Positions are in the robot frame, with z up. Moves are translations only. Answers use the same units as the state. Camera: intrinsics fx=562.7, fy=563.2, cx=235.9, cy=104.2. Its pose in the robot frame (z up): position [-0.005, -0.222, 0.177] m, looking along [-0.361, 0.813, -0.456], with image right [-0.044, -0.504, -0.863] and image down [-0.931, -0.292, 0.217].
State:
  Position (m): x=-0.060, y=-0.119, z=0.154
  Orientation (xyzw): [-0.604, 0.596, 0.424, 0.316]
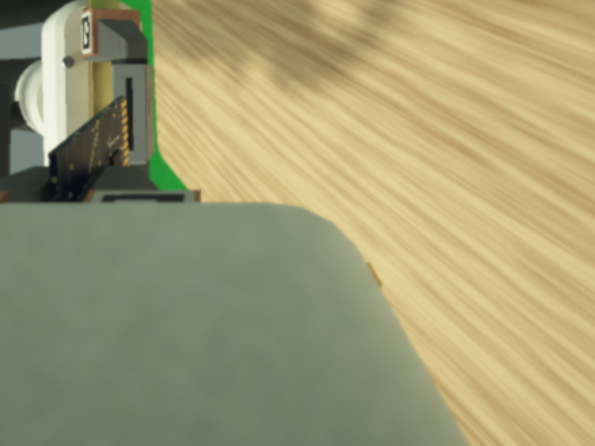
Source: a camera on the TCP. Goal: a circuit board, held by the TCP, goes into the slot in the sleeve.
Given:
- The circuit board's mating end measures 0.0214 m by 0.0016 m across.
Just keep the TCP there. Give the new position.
x=-0.060, y=-0.119, z=0.154
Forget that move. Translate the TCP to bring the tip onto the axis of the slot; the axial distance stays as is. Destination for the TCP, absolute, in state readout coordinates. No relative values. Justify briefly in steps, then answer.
Now at x=-0.060, y=-0.119, z=0.154
Move by x=0.004, y=0.002, z=0.002
x: -0.060 + 0.004 = -0.056
y: -0.119 + 0.002 = -0.117
z: 0.154 + 0.002 = 0.156
Answer: x=-0.056, y=-0.117, z=0.156
